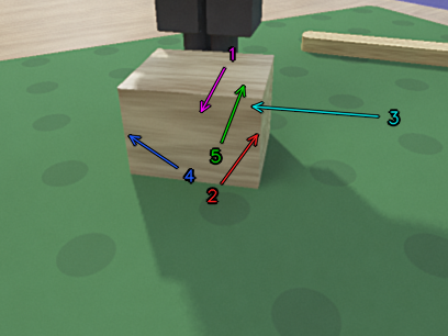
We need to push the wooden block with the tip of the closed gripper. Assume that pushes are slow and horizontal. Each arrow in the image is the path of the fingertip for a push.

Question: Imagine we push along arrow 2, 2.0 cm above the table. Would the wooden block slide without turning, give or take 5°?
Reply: No.
